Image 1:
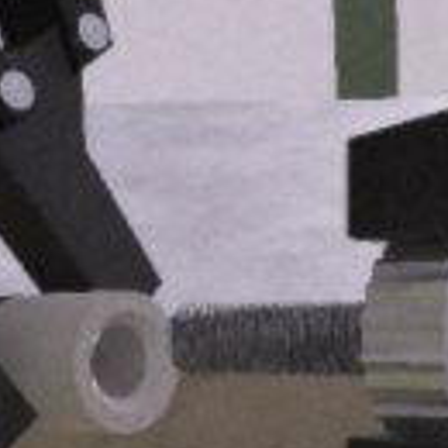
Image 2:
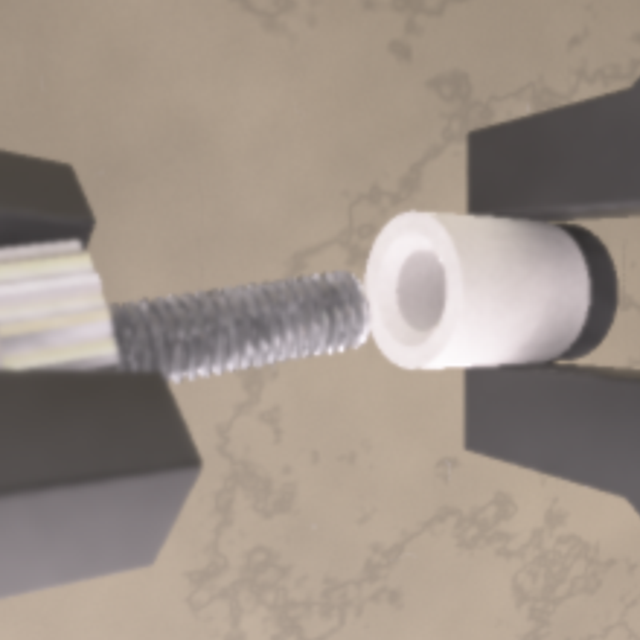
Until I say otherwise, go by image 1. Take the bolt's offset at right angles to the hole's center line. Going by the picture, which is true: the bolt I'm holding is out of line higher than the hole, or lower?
higher
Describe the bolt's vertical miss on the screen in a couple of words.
Too far up
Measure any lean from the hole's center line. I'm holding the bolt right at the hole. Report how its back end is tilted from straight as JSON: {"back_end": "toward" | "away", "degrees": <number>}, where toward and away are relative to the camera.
{"back_end": "away", "degrees": 10.9}
